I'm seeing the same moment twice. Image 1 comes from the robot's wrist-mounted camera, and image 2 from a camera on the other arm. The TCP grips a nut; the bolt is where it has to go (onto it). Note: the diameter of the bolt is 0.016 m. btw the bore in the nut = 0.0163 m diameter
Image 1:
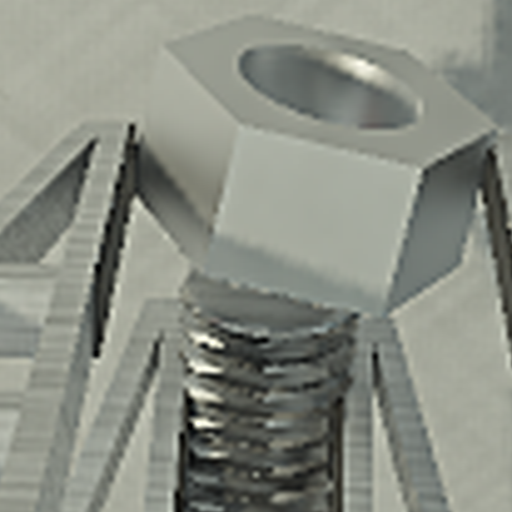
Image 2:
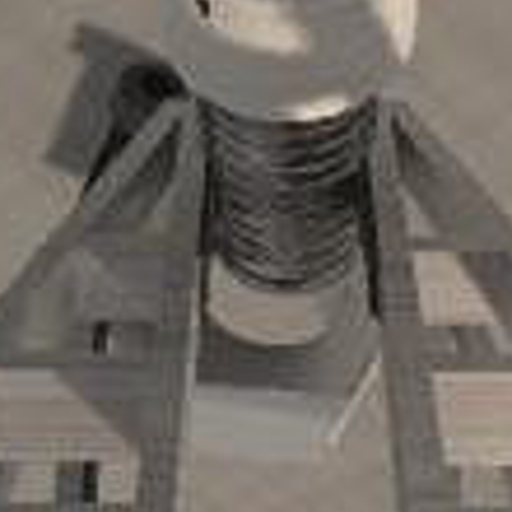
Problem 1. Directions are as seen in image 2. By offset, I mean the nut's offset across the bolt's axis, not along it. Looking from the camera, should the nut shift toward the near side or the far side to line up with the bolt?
Far side

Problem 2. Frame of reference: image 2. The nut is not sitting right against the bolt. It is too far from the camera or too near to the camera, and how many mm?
Too near to the camera, by 1.0 mm.

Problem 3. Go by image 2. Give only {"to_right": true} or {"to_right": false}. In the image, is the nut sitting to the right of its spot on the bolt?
{"to_right": false}

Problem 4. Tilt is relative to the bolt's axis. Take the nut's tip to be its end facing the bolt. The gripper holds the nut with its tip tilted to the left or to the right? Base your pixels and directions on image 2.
The tip is tilted to the right.

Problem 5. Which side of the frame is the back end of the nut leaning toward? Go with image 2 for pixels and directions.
Left

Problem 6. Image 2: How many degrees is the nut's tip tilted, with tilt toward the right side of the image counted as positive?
10.3°
